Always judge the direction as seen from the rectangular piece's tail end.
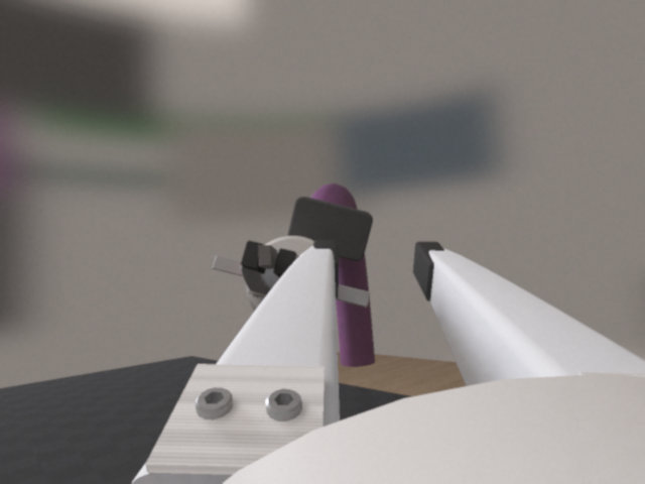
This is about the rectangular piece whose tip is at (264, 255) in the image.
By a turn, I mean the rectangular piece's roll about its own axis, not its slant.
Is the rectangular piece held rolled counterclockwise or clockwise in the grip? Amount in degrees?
clockwise, 17.5°
